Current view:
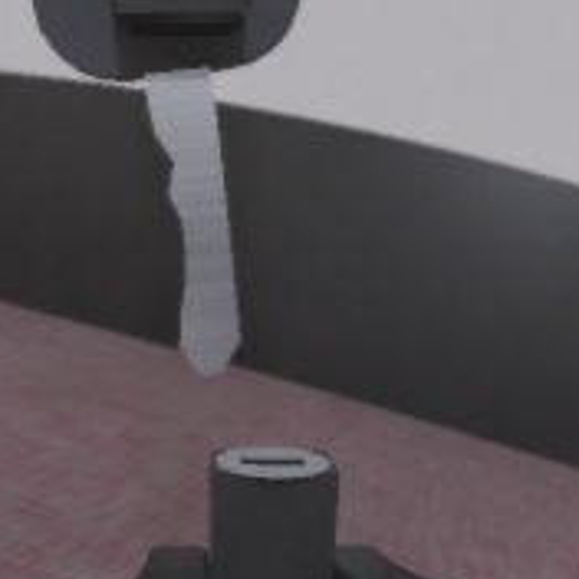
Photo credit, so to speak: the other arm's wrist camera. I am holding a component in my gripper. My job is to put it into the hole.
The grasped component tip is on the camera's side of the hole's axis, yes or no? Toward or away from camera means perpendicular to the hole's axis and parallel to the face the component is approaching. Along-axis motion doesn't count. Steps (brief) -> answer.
Tip at [210, 373], hole at [272, 461]
Gap along the axis ≈ 10.8 mm
Pushed straight in, it lands at [208, 480]
Its miss has a component of 20.1 px towards the camera
Scale that way ≈ 2.68 px/mm
Offset = 20.1 / 2.68 = 7.5 mm
Answer: Yes

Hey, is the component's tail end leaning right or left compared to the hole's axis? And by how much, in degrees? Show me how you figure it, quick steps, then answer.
Tip at [210, 373]
30 mm back along its center line: [176, 65]
If it were straight, that would be at [212, 62]
The difference has a component of 36.1 px left
At about 10.55 px/mm, that's 36.1 / 10.55 = 3.4 mm
Its tail end leans asin(3.4 / 30) = 7° that way, so its tip points right
Answer: 7° left
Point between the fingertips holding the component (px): [182, 39]
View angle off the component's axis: 82°
